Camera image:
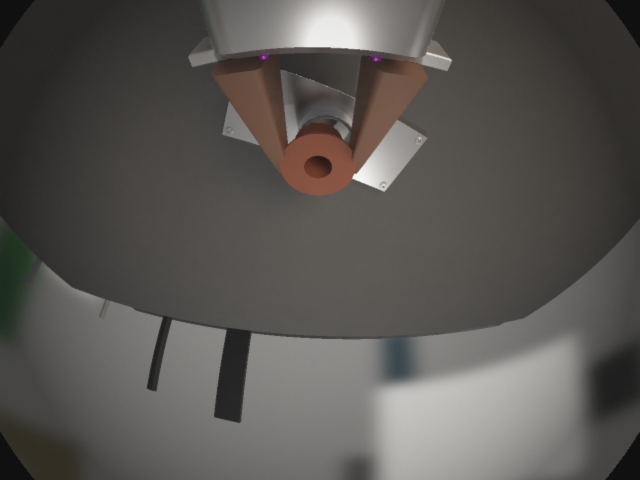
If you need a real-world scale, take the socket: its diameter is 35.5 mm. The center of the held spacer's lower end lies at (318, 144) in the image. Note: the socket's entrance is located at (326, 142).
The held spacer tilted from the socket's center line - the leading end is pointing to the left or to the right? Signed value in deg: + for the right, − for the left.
-2
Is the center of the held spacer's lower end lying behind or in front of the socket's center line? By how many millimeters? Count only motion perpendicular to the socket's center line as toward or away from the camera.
1.8 mm in front
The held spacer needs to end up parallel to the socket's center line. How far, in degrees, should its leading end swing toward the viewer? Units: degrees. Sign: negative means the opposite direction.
-1
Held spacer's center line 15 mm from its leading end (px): (318, 156)
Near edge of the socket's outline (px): (327, 119)
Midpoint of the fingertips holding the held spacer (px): (318, 168)
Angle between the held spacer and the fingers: 70°
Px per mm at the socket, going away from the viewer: 1.2
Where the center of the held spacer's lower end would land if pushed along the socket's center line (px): (319, 140)
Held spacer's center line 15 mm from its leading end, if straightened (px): (317, 156)
